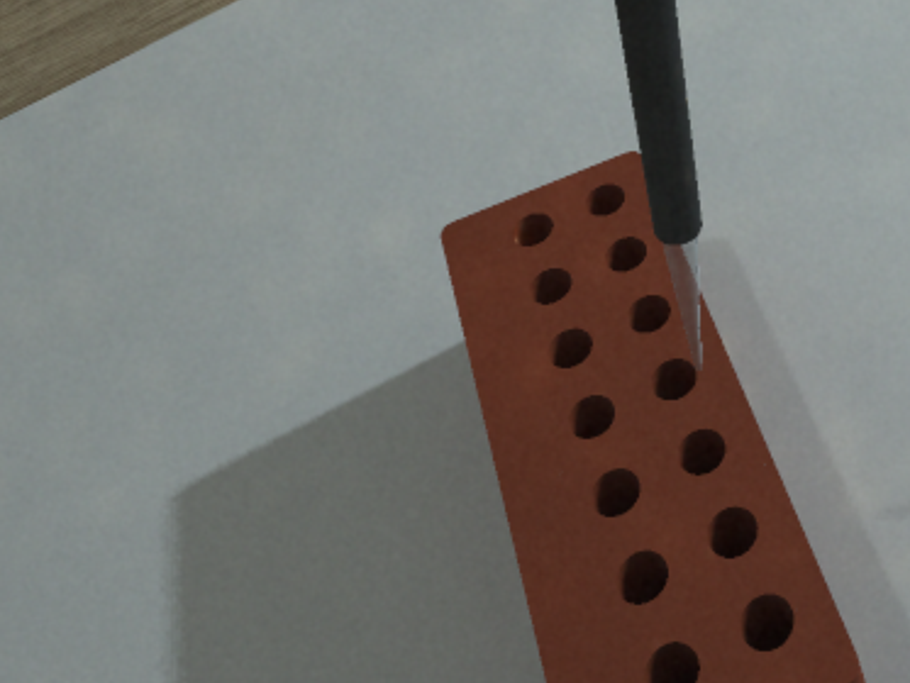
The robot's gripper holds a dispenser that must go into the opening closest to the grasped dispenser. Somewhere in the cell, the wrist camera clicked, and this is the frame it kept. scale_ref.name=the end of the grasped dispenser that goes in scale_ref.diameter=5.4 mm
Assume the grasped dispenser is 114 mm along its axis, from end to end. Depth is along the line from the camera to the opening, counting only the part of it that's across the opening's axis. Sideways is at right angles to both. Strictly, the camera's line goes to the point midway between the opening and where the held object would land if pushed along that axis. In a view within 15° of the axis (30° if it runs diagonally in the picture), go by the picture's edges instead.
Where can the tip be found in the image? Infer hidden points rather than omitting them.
[698, 368]

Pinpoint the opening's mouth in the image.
[701, 451]

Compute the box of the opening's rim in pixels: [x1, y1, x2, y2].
[677, 428, 725, 475]

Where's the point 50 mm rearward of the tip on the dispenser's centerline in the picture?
[670, 177]

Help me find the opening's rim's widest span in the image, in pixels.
51 px

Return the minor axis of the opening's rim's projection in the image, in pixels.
43 px

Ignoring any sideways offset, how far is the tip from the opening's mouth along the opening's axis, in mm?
28.6 mm

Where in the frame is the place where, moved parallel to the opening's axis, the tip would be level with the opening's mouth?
[728, 446]

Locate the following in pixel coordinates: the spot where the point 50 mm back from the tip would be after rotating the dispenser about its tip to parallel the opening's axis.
[627, 183]

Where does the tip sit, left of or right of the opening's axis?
right

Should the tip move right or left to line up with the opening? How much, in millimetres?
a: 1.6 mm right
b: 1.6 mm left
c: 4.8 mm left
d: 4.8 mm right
c

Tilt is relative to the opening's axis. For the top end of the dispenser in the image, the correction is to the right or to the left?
left

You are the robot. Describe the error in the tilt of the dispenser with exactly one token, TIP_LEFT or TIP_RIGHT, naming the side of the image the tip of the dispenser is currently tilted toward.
TIP_LEFT
